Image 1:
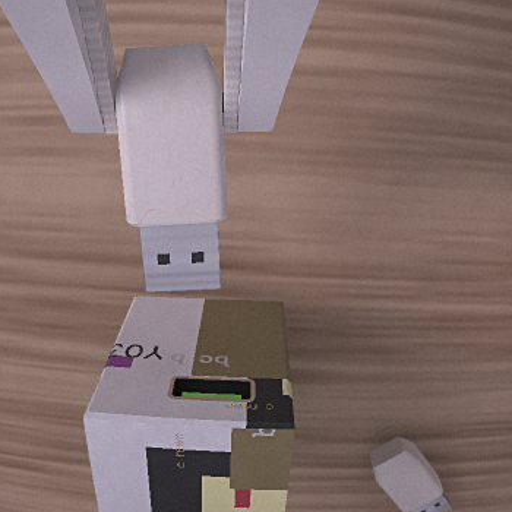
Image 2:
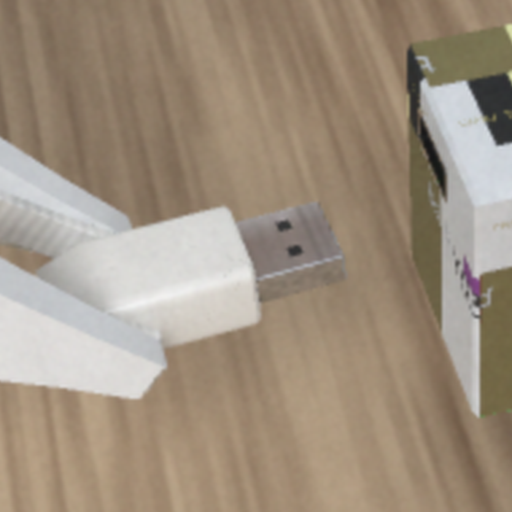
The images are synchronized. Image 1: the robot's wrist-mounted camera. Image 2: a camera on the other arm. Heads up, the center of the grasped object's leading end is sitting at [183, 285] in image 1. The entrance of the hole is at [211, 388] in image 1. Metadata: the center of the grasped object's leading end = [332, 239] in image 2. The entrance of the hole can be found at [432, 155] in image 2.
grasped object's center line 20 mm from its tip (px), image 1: [174, 164]
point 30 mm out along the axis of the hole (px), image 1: [212, 213]
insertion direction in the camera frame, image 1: [0.00, 0.94, 0.34]
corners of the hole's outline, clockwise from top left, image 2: [419, 110], [446, 172], [446, 200], [419, 138]
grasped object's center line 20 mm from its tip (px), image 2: [184, 279]
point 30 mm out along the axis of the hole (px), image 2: [211, 201]
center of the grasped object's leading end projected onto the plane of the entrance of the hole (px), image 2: [443, 215]
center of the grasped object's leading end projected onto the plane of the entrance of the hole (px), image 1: [185, 365]

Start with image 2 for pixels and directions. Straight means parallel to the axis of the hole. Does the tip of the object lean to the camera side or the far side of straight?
It leans to the far side, by 2°.

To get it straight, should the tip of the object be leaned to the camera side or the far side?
Lean it 2° to the camera side.

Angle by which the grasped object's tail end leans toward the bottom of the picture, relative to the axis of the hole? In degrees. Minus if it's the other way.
3

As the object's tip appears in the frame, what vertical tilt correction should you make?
Tip tilted down

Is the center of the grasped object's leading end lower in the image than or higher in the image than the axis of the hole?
lower

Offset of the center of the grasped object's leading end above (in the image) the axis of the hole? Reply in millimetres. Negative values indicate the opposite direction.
-8.3

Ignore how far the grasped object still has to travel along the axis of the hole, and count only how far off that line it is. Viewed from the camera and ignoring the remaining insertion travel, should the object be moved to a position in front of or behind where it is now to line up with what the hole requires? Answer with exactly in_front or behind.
in_front

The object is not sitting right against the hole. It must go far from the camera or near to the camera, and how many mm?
Near to the camera, by 1.2 mm.

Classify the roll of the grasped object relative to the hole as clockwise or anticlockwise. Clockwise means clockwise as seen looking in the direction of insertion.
anticlockwise

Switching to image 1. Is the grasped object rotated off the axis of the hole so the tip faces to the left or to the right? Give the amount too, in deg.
right, 3°

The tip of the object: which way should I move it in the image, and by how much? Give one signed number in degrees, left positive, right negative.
3°
